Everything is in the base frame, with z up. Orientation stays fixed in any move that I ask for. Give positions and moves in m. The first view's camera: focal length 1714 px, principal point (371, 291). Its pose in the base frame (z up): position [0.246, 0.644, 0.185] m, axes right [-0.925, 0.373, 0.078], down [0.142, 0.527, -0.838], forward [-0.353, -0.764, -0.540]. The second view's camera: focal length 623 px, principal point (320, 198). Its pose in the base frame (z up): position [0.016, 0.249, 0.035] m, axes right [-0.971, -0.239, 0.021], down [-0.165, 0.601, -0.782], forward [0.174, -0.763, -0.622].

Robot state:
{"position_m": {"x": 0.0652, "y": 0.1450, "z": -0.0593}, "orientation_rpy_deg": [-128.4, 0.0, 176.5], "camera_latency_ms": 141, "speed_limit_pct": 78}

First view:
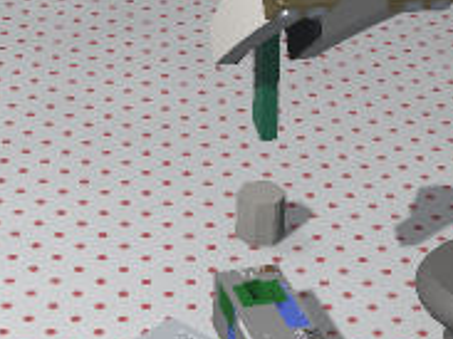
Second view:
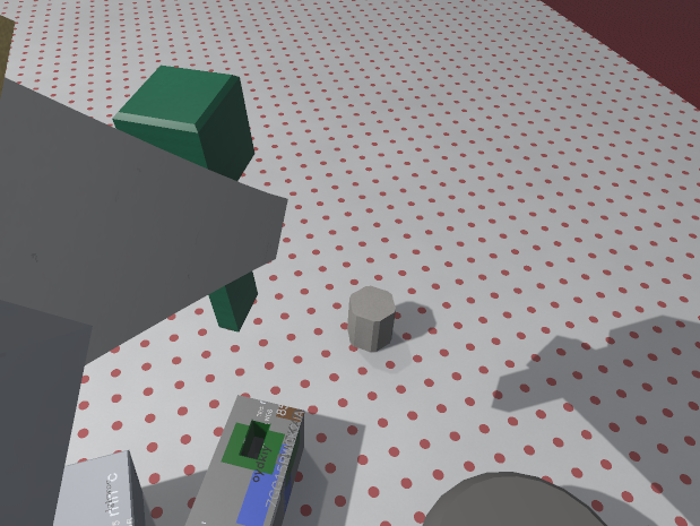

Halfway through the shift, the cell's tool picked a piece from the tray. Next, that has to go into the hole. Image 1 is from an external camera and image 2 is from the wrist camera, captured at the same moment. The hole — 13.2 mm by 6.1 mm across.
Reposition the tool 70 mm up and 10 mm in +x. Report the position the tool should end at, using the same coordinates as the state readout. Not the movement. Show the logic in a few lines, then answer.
Now at {"x": 0.0652, "y": 0.1450, "z": -0.0593}
Move by {"x": 0.0100, "y": 0.0000, "z": 0.0700}
x: 0.0652 + 0.0100 = 0.0752
y: 0.1450 + 0.0000 = 0.1450
z: -0.0593 + 0.0700 = 0.0107
So: {"x": 0.0752, "y": 0.1450, "z": 0.0107}
